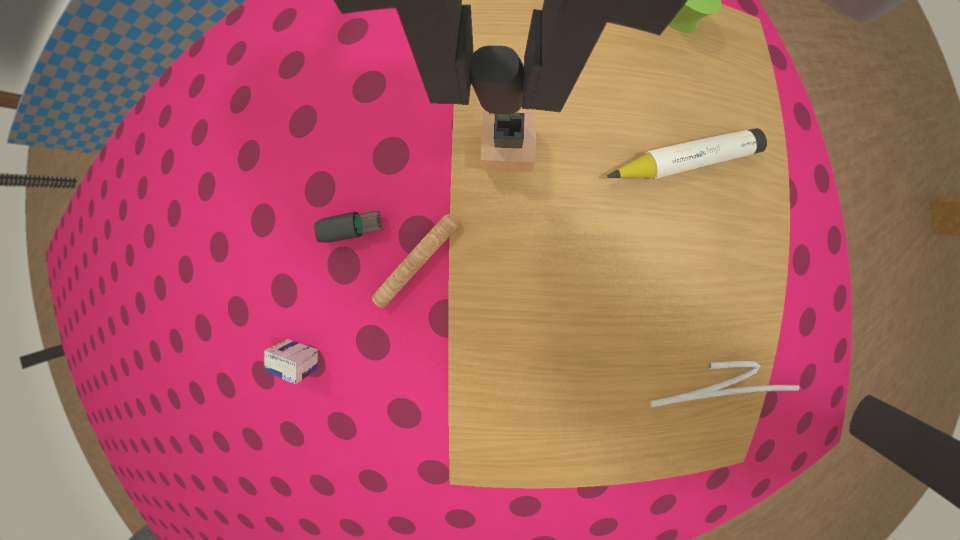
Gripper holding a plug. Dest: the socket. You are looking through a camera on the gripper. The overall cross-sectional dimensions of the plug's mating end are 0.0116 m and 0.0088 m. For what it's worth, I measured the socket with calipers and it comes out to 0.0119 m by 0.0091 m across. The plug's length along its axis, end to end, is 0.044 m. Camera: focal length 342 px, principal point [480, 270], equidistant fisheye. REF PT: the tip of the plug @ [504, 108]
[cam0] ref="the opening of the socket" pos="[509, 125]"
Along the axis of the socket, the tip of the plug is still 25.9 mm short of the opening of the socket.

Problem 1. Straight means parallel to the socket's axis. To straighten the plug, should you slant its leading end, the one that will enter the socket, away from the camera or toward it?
toward
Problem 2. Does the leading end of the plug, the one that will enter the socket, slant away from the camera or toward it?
away
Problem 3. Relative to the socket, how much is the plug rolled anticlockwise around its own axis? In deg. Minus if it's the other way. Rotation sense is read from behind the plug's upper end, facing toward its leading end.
-1
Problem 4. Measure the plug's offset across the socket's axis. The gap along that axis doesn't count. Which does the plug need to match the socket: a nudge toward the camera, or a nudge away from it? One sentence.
It needs a nudge away from the camera.
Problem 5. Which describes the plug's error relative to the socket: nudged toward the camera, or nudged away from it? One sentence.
It's nudged toward the camera.
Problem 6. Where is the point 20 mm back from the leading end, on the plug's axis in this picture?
[500, 91]
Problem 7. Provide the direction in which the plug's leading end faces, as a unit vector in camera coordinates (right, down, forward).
[0.13, -0.16, 0.98]
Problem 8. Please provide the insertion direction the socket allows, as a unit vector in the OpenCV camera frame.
[0.07, -0.10, 0.99]
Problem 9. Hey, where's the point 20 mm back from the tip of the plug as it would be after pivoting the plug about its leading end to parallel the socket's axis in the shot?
[504, 88]
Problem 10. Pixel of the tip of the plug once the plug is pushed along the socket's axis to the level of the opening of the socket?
[504, 127]
